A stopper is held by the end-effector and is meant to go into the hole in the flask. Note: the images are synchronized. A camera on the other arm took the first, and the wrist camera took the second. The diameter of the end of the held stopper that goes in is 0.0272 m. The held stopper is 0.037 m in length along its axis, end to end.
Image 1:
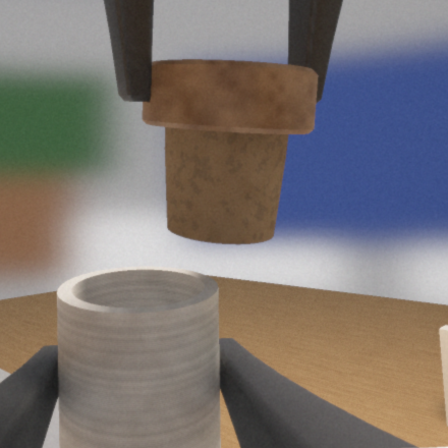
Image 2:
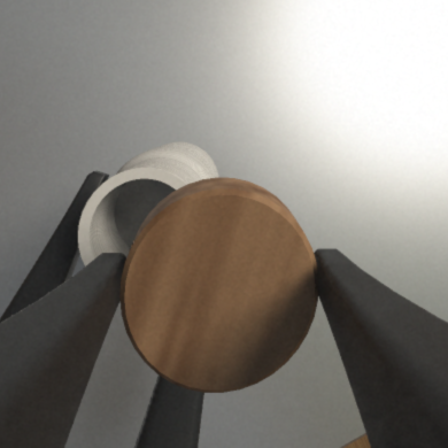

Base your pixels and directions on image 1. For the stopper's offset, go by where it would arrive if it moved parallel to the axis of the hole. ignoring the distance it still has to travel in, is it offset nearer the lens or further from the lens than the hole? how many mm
further from the lens, 8.5 mm
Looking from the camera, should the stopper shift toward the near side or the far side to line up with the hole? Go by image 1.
Near side
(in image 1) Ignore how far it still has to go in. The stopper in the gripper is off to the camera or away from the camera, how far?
Away from the camera, 8.5 mm.
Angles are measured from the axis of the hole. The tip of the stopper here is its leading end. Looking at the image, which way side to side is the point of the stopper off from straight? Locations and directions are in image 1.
Left
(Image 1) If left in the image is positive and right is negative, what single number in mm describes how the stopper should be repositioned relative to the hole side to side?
+18.1 mm
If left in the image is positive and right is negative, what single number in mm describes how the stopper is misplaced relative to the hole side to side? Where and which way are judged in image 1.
-18.1 mm
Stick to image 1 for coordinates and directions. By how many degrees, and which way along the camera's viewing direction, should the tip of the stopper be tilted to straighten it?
4° toward the camera
